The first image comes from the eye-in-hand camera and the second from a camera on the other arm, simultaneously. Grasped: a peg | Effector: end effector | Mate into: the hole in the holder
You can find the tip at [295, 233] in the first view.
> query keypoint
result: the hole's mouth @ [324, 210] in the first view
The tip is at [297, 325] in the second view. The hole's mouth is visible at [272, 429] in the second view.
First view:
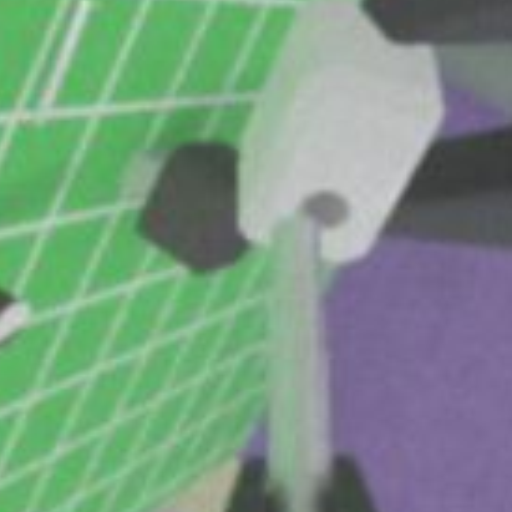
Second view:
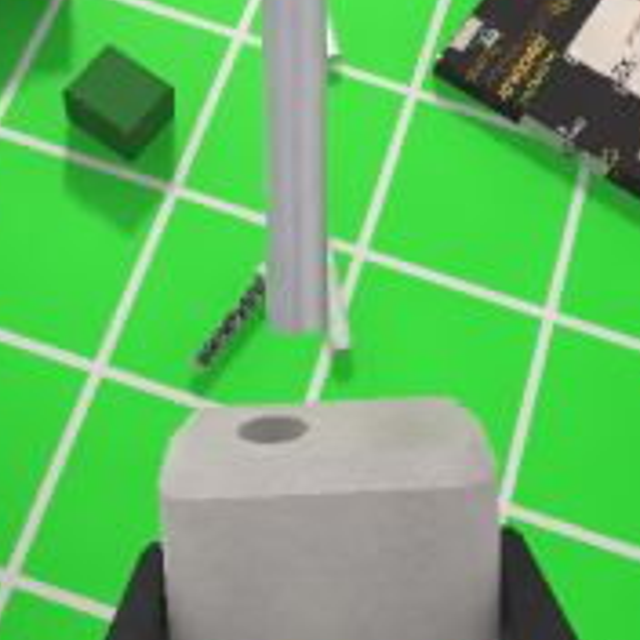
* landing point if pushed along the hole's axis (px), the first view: [294, 185]

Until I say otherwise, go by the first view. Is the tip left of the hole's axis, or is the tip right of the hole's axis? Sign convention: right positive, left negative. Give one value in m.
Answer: -0.0031

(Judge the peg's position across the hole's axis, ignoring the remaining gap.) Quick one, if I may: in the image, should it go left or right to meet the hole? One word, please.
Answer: right
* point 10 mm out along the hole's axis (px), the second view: [265, 311]
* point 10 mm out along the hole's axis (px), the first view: [328, 276]

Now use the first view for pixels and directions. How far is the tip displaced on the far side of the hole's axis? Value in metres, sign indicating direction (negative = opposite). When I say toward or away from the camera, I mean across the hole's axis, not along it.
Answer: -0.0039

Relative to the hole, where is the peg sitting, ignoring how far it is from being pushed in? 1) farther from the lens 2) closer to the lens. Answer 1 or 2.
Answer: 2
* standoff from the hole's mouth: 0.0074 m
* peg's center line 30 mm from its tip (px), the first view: [299, 474]
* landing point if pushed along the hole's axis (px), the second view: [301, 408]

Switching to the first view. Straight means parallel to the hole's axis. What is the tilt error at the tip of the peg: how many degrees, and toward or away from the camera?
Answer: 3° away from the camera

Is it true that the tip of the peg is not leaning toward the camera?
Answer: Yes

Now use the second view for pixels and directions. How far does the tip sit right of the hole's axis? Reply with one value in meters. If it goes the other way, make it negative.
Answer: 0.0025

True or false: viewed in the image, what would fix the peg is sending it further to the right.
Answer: False
